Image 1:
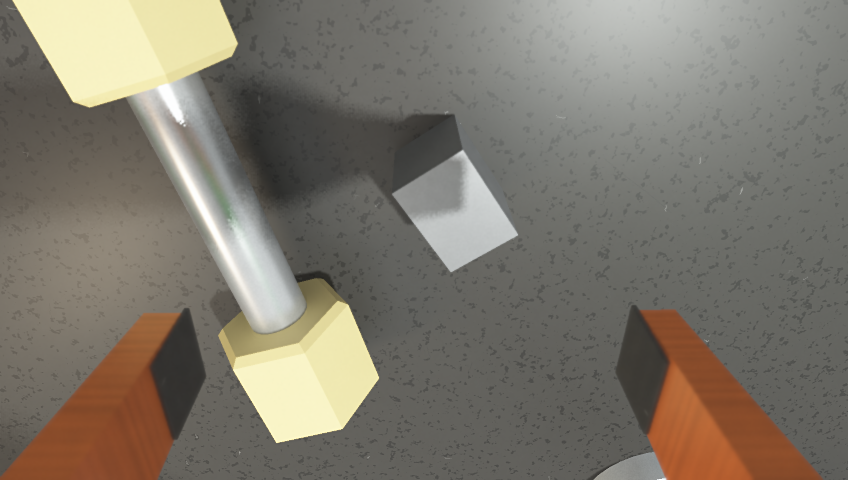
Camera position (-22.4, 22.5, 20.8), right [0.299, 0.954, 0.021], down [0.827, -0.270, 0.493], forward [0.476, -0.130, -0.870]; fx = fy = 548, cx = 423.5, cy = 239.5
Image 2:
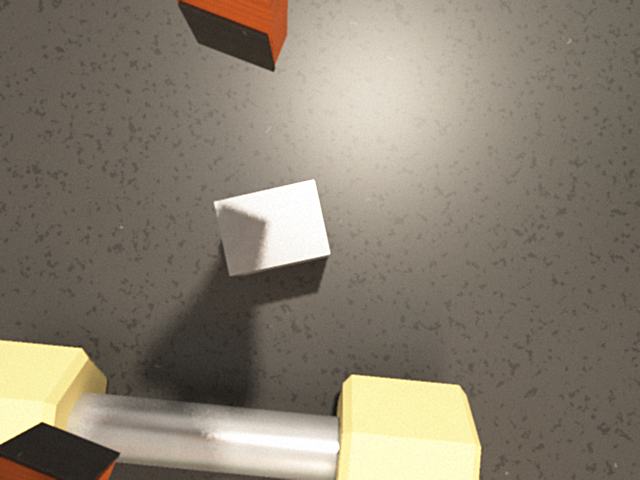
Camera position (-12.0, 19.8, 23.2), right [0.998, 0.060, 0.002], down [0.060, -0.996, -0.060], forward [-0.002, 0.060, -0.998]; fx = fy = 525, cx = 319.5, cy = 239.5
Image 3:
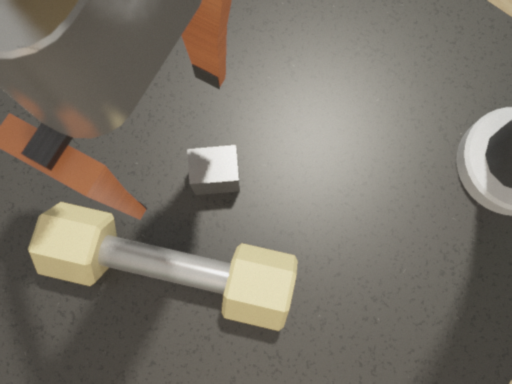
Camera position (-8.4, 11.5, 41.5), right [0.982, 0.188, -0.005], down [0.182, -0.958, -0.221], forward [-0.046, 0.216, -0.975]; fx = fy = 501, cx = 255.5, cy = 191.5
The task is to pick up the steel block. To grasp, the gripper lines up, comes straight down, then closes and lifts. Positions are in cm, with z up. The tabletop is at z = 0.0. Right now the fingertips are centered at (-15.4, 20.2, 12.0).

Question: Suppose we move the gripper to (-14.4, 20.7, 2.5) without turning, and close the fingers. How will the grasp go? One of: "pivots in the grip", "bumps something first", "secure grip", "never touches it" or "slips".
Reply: secure grip

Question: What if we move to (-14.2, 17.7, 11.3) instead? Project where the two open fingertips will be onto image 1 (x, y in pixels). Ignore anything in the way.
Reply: (136, 390) and (509, 386)

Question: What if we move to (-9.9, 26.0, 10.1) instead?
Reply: (517, 394) and (837, 391)
